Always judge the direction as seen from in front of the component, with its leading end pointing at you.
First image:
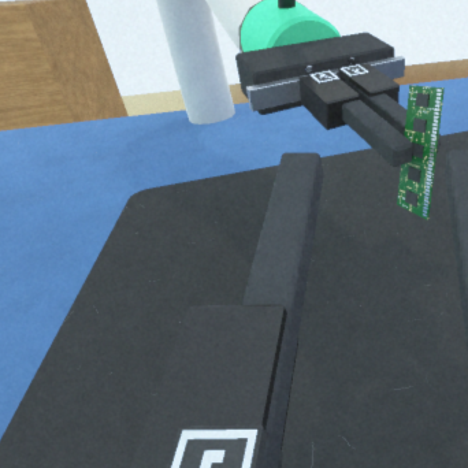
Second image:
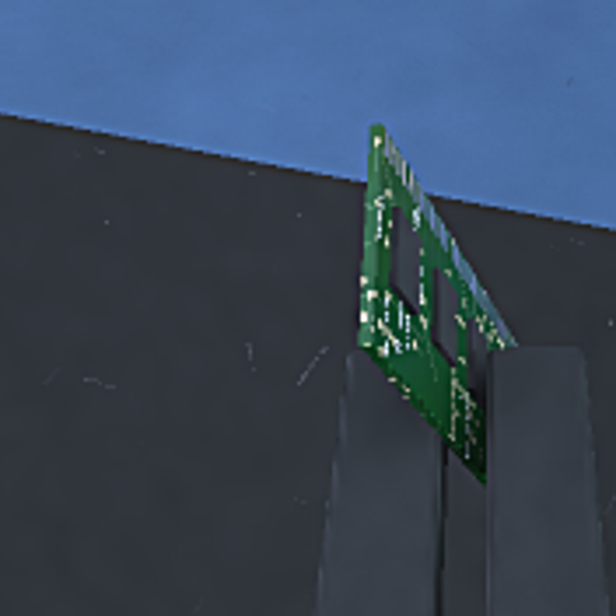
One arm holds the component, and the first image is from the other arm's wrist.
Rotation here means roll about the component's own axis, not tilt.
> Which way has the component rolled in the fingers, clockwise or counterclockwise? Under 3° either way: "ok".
clockwise
